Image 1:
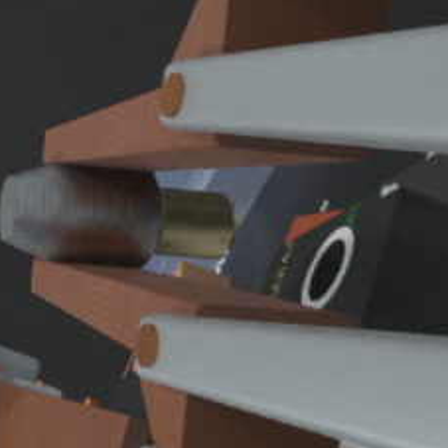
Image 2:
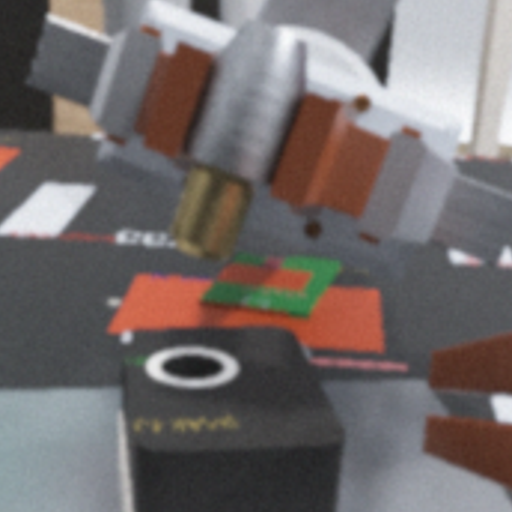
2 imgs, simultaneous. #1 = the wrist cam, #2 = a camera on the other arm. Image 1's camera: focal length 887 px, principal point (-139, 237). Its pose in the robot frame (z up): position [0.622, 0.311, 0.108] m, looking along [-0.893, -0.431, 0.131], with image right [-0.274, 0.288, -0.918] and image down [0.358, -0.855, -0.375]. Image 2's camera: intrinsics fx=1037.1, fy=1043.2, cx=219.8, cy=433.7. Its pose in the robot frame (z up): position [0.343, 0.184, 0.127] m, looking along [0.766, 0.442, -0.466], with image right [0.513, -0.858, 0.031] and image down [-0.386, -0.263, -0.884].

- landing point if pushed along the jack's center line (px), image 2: (195, 356)
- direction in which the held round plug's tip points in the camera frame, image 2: [-0.35, 0.90, 0.26]
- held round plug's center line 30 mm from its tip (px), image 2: (264, 67)
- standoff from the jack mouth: 0.0179 m
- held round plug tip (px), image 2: (197, 253)

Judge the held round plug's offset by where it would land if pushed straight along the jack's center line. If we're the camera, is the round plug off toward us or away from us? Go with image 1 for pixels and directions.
toward us

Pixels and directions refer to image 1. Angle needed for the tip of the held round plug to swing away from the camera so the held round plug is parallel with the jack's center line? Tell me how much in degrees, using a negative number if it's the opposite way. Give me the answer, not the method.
-15.5
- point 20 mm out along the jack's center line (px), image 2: (194, 249)
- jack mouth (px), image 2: (192, 366)

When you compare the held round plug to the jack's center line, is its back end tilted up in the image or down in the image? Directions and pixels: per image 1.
down

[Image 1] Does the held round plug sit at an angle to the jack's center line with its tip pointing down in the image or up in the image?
up
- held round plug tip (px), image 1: (226, 226)

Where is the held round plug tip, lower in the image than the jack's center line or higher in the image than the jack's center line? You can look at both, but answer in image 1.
higher

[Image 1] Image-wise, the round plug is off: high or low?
High
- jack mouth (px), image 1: (326, 270)
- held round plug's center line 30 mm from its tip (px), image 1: (41, 211)
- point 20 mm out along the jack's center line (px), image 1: (205, 223)
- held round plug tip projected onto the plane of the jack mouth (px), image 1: (337, 269)
